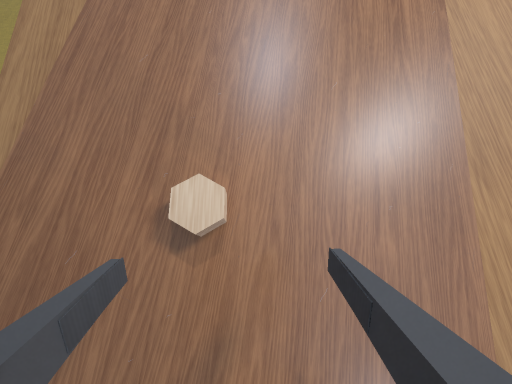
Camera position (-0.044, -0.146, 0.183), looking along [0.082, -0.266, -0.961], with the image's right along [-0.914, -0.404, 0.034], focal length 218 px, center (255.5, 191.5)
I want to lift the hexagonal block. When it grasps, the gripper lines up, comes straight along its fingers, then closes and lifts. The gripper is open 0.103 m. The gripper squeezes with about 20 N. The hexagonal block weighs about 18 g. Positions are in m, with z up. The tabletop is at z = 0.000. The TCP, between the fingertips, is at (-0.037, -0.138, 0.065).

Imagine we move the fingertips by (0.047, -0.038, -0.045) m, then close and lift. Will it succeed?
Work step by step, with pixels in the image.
Open fingertips: (131, 190) and (266, 185)
Their height above the table: 0.020 m
Way in: clear.
The fingers overlap it by 0.004 m from their tips.
Width at the pads: 0.040 m
Once gripped, the pads press on it head-on.
Weight: about 18 g
Center of mass: (200, 205)
The pads can hold that.
Answer: Yes.

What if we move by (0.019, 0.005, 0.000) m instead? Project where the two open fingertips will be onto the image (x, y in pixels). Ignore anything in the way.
(87, 263) and (290, 253)

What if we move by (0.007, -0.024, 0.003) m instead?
(137, 218) and (331, 210)
